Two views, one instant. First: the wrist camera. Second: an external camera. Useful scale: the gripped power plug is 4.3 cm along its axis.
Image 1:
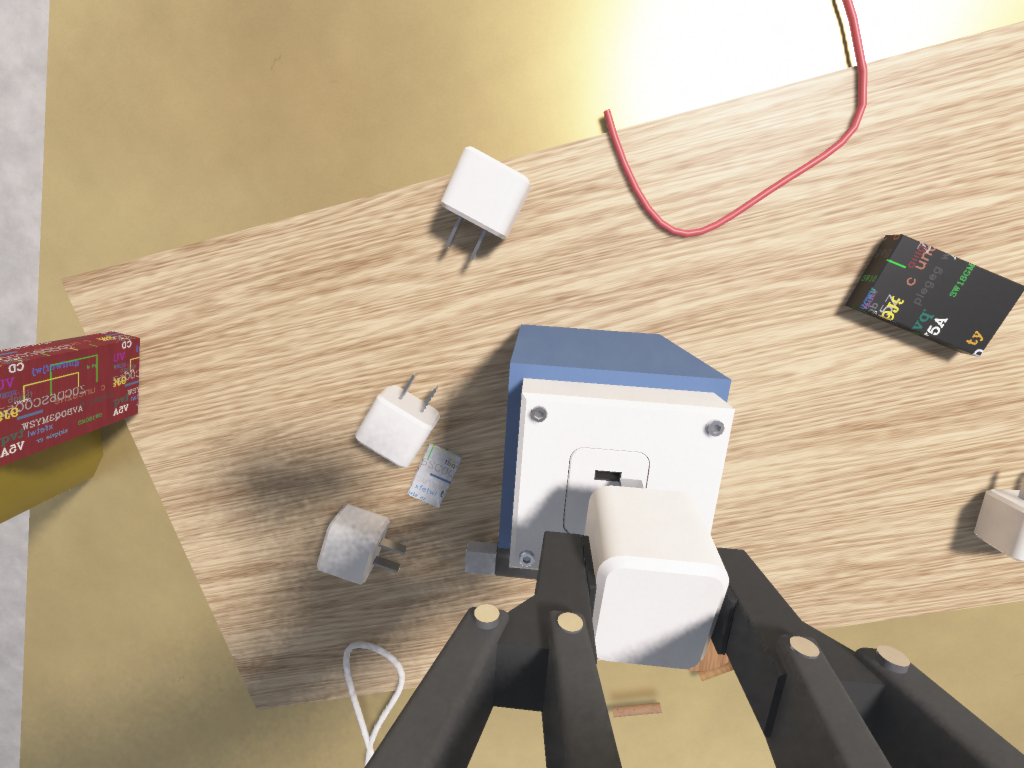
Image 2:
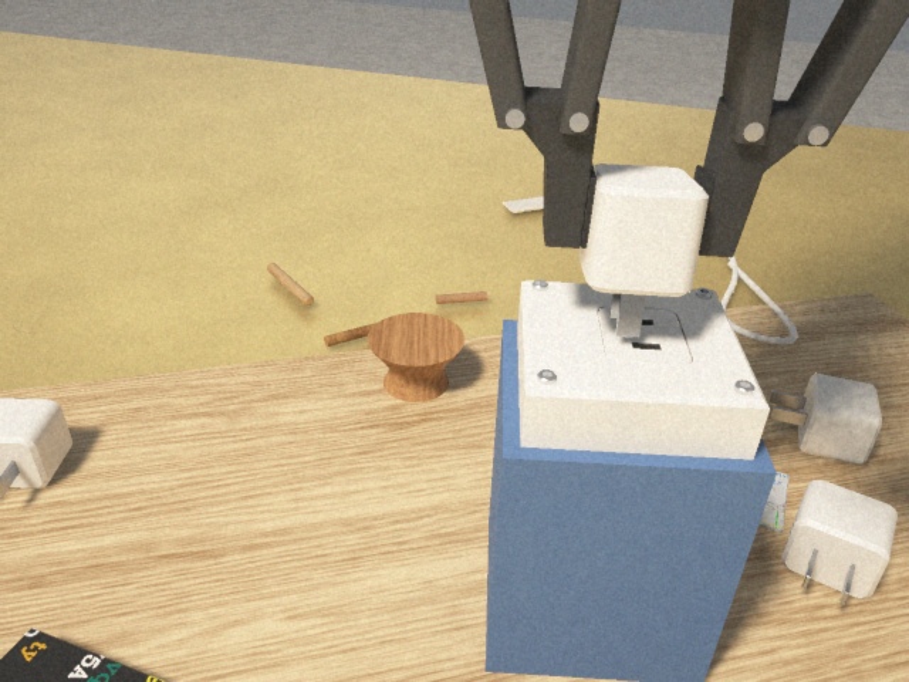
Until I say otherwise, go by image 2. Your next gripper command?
Tilt the gripped power plug's rear end 9.3° towards the camera, pivoting on its tip. Move the gripped power plug 6 mm right and 2 mm away from the camera. Then slide it straight in.
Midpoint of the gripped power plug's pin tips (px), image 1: (626, 497)
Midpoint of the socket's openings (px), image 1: (605, 495)
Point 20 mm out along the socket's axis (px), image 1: (615, 531)
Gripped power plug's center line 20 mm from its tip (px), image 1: (637, 546)
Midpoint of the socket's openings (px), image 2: (643, 333)
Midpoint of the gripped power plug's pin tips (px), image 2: (623, 327)
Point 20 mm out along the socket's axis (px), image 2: (655, 271)
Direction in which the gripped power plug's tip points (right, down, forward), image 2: [-0.05, 0.91, 0.41]
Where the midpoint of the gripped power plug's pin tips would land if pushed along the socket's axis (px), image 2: (622, 334)
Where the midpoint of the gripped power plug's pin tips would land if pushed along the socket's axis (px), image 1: (625, 494)
